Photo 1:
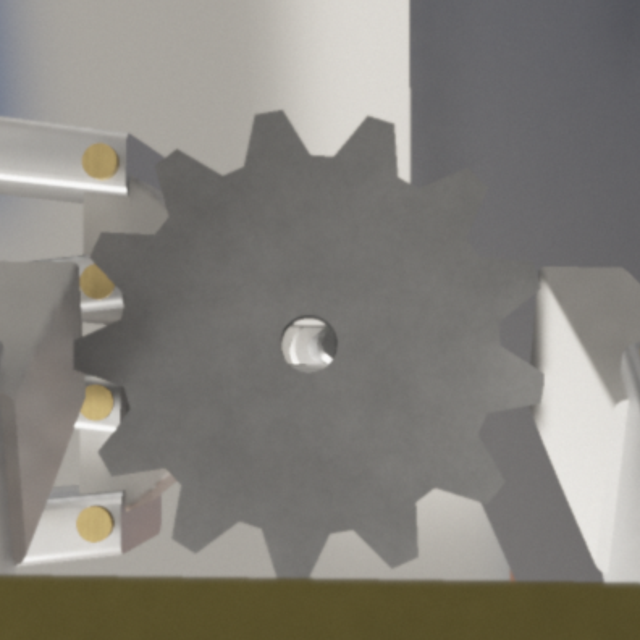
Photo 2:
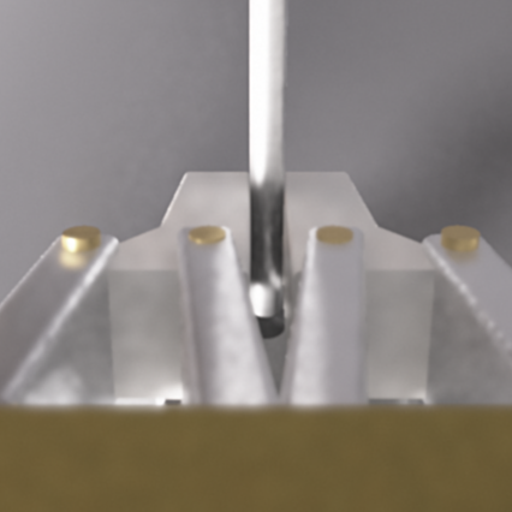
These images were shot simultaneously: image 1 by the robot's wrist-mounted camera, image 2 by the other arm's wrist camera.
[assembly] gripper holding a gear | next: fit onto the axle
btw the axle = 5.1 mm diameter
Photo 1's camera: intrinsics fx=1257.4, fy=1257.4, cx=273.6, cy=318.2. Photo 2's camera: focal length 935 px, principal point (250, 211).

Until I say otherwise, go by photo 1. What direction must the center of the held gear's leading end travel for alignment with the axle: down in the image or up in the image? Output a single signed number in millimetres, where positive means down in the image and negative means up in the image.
-0.2

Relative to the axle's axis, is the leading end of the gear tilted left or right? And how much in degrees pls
1° right

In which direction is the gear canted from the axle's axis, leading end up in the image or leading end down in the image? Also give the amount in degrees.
1° down

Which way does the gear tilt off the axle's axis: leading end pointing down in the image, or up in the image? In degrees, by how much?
1° down
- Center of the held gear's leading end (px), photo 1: (308, 345)
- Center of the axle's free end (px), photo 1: (338, 344)
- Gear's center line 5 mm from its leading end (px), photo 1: (308, 344)
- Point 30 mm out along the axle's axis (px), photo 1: (351, 340)
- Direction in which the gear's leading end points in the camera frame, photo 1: [0.03, 0.05, 1.00]
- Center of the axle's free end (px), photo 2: (265, 309)
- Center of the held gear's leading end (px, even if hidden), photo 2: (264, 327)
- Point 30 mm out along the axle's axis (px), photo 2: (264, 451)
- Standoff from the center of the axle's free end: 0.8 mm
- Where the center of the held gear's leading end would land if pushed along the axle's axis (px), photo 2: (264, 323)
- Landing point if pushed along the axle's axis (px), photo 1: (308, 345)
